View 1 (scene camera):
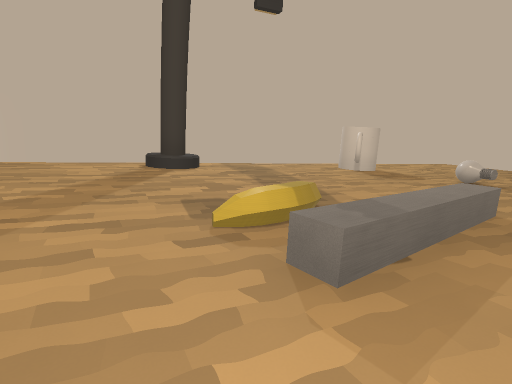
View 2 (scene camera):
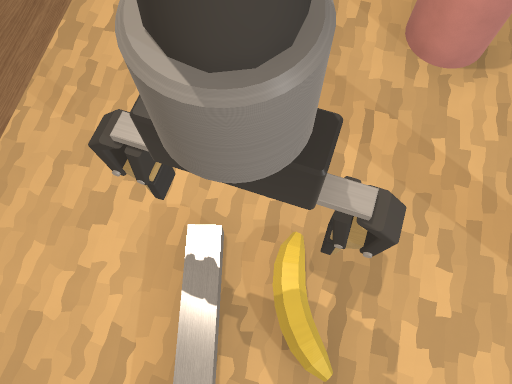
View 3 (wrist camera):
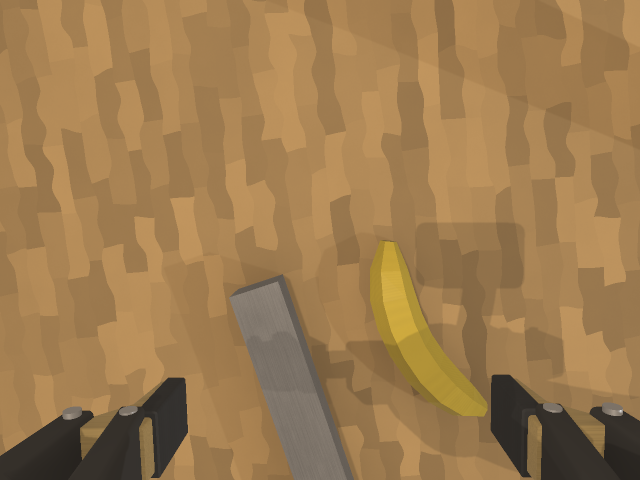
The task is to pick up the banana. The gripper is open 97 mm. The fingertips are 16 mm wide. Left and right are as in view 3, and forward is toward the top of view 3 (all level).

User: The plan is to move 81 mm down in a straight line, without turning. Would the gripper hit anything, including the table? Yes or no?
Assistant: No
